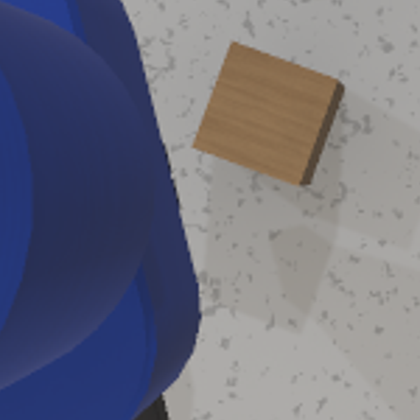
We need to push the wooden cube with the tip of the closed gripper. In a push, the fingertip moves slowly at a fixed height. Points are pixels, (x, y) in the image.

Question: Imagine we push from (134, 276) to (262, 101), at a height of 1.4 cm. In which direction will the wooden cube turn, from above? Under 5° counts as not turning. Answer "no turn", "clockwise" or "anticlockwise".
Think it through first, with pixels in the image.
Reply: In the image, it goes mostly up.
The center of mass is at (272, 116).
The push's line passes left of the center of mass.
Pushing up, left of the center of mass, turns it clockwise.
Answer: clockwise
